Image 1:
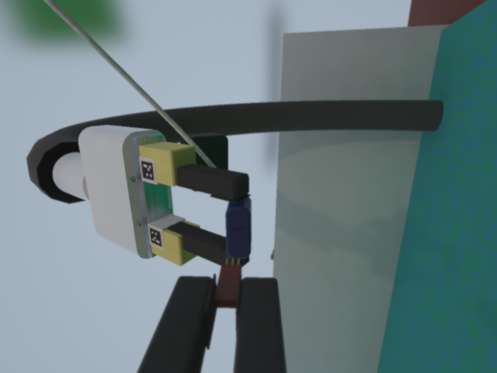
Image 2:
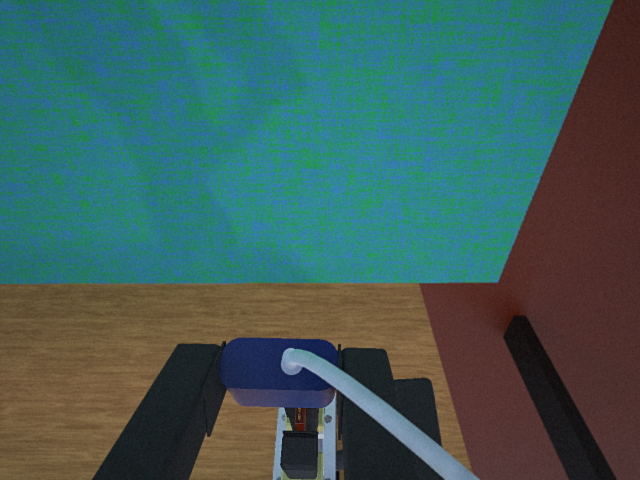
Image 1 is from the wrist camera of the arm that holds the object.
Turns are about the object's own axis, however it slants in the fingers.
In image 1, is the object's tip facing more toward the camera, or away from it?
Away
